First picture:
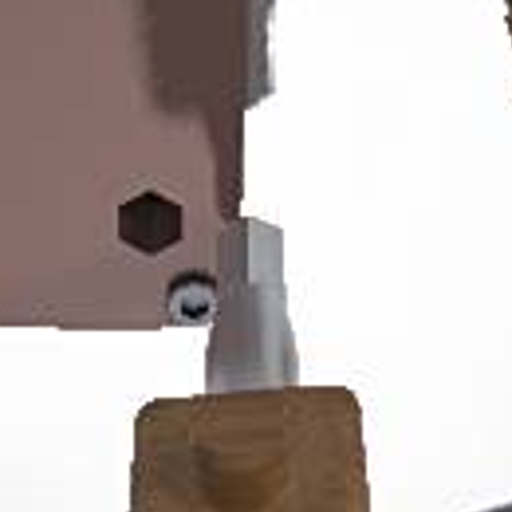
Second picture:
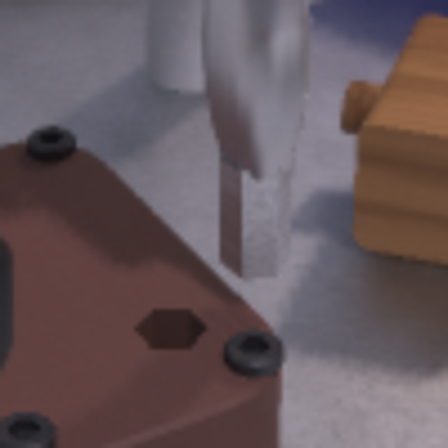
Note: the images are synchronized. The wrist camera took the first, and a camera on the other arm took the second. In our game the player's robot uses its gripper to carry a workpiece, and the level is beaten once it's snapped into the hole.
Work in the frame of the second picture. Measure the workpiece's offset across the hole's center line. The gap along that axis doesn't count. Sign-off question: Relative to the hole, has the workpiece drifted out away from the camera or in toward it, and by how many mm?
Out away from the camera, 6.2 mm

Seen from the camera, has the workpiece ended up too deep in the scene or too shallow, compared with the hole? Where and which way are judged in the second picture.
Too deep

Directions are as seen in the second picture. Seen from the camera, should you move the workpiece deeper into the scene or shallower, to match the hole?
Shallower

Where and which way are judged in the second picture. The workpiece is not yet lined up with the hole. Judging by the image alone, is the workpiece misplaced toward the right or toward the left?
Toward the right

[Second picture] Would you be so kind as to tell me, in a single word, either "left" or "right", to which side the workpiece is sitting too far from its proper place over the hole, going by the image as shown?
right

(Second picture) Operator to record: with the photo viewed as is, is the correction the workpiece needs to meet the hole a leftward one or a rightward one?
Leftward

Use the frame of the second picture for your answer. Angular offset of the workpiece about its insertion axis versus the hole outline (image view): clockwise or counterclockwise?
counterclockwise

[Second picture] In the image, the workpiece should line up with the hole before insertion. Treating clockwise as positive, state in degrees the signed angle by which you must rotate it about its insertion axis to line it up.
+7°
